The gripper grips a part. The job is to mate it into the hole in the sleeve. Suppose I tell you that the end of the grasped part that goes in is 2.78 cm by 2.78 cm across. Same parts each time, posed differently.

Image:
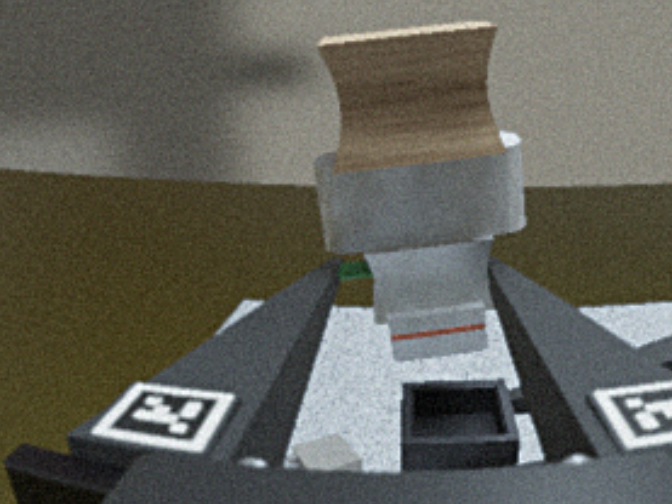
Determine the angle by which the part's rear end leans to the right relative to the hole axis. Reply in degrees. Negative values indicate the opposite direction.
-5
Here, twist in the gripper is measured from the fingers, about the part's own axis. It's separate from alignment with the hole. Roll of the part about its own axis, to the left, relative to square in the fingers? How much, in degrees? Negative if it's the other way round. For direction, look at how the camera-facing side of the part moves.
-4
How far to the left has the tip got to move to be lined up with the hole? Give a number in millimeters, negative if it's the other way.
-7.1
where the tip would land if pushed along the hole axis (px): x=435, y=409

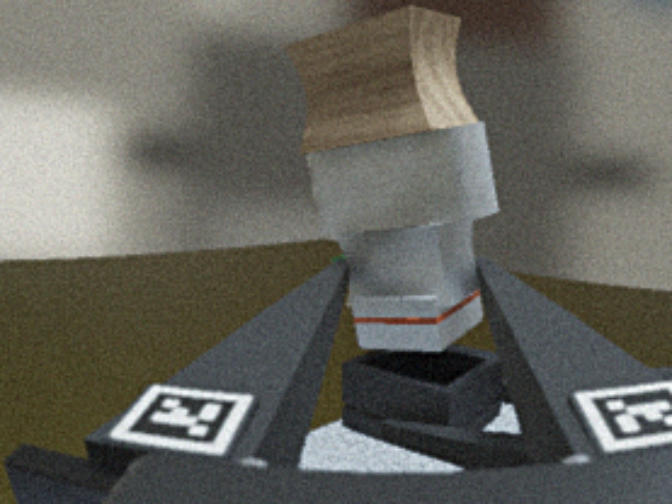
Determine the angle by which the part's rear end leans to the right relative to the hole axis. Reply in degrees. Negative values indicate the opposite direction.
-12
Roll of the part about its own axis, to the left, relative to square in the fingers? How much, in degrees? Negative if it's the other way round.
+31
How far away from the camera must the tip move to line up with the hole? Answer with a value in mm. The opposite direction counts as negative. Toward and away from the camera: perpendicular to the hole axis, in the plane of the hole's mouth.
+2.6
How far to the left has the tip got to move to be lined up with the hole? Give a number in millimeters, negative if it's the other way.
-1.4
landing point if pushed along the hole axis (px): x=422, y=362

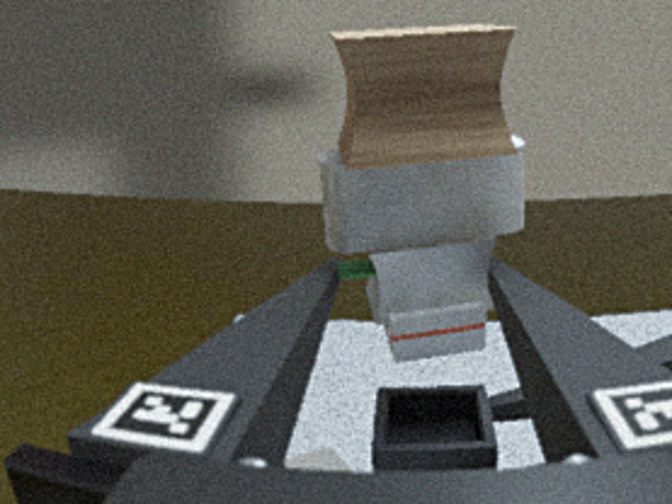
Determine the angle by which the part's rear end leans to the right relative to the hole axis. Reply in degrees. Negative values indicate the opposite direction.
-1
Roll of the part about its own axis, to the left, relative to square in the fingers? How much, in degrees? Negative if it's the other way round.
-11
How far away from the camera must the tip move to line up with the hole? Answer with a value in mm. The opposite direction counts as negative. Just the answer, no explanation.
-7.9
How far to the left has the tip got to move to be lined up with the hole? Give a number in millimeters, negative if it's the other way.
-0.4
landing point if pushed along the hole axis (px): x=431, y=402
